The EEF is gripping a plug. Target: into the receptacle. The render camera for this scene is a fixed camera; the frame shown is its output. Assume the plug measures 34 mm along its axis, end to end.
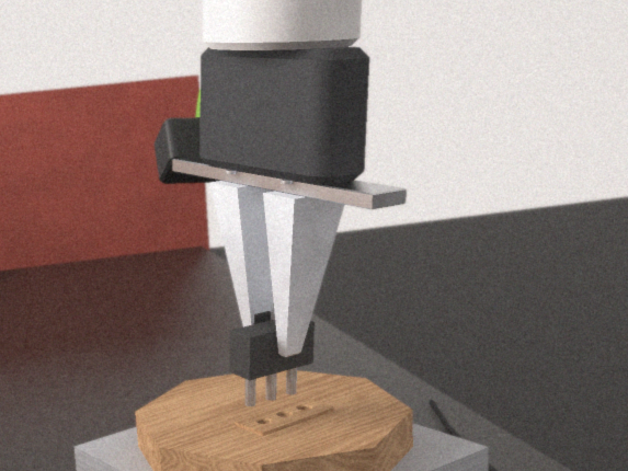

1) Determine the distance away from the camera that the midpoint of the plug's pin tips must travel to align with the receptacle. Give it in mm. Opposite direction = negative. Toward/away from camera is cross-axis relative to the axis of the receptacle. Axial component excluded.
5

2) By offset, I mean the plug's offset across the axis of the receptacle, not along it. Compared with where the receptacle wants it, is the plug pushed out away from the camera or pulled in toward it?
Pulled in

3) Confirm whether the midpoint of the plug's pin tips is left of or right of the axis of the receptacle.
Left

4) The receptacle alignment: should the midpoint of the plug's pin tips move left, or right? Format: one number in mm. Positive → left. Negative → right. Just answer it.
-6

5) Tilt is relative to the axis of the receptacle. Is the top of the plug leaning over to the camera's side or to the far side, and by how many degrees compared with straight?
To the camera's side, 2 degrees.

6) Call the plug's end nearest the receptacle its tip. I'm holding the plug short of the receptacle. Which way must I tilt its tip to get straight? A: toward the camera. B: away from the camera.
A

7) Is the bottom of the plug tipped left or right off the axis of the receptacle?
Left
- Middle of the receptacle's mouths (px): [284, 414]
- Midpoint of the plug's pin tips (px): [270, 398]
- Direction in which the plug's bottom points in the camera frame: [0.03, 0.96, 0.27]
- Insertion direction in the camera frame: [0.09, 0.97, 0.23]
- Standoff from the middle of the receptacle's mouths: 9 mm
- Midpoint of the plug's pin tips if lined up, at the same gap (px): [283, 394]
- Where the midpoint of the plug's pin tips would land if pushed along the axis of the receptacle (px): [271, 418]
